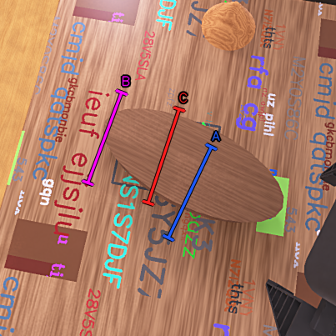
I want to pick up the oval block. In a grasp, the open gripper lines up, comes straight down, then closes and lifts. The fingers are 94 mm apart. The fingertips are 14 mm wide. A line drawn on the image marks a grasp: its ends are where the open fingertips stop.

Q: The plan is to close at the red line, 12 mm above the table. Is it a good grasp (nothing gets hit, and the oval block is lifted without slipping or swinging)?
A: Yes.
